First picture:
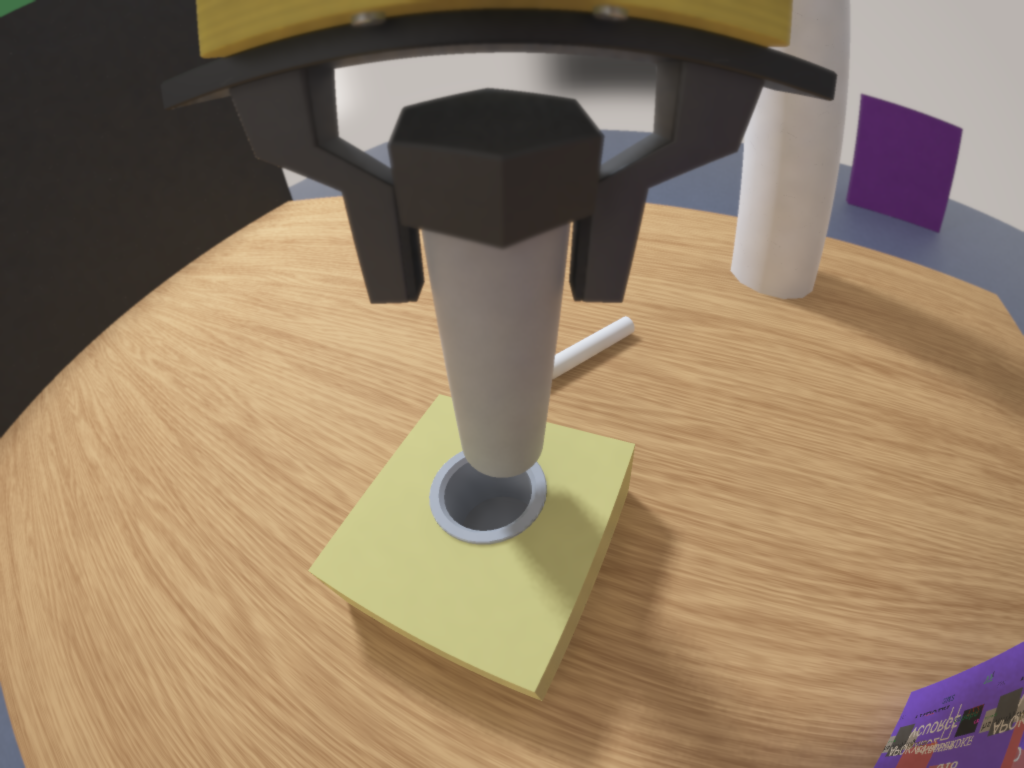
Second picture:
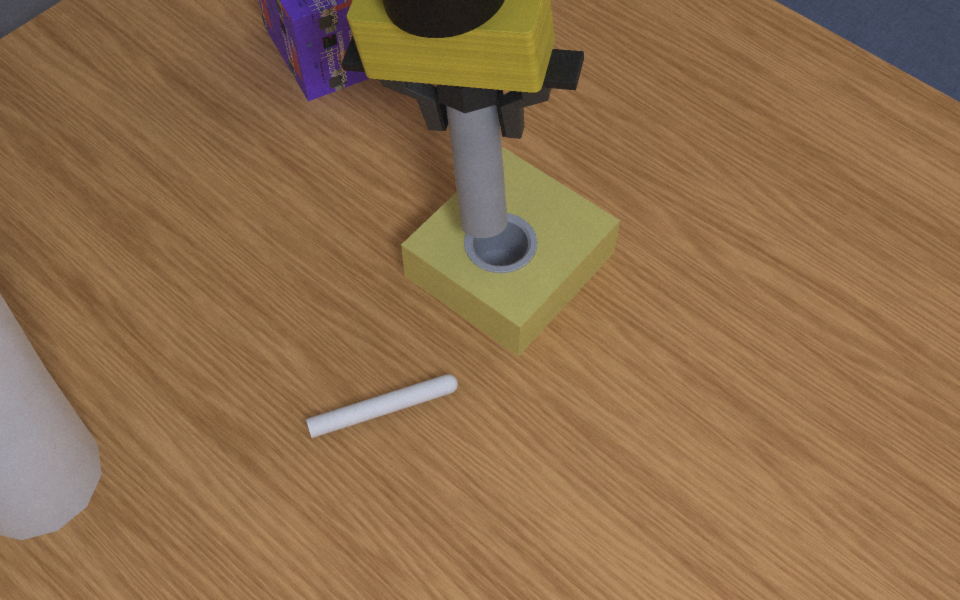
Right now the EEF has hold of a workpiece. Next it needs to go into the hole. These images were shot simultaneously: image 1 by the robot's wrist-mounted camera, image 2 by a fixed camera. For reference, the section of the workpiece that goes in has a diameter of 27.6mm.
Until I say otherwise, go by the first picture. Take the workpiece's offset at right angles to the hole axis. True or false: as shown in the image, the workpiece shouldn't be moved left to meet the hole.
False

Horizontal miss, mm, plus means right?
10 mm

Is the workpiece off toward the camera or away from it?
away

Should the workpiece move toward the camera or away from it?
toward

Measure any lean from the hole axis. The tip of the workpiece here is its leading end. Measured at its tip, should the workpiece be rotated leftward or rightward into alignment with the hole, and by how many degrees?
Rightward, 5°

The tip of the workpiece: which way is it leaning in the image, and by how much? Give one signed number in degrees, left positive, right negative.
5°

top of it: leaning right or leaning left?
right

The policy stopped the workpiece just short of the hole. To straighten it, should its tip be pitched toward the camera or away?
Its tip should be pitched toward the camera.

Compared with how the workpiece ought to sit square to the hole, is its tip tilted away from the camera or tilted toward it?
Away from the camera

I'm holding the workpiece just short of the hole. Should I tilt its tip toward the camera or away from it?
Toward the camera.
